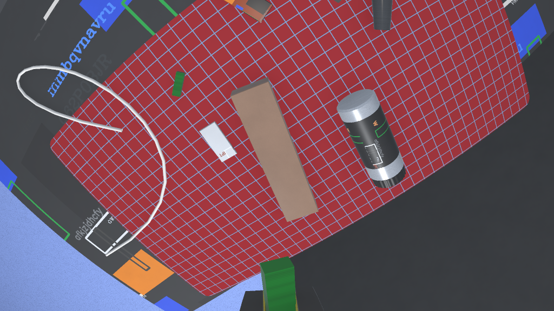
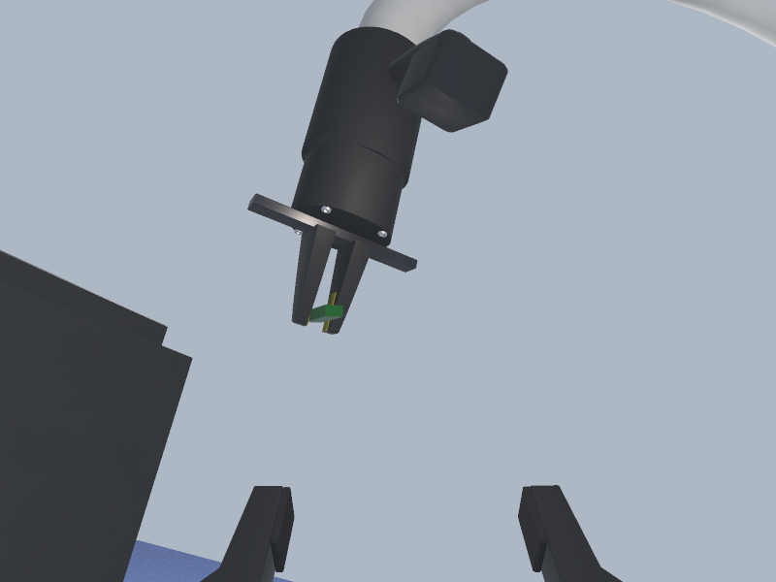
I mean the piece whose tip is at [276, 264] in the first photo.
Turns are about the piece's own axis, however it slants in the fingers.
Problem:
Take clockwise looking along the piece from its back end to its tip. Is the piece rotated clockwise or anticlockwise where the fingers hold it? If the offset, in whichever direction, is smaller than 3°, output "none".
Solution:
Clockwise

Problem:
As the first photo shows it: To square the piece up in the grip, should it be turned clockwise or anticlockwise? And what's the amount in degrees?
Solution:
15° clockwise

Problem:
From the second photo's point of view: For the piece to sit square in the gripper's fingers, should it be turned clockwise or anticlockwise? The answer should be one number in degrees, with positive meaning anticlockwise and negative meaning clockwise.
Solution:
-15

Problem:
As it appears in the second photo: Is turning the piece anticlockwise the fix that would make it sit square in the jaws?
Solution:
No
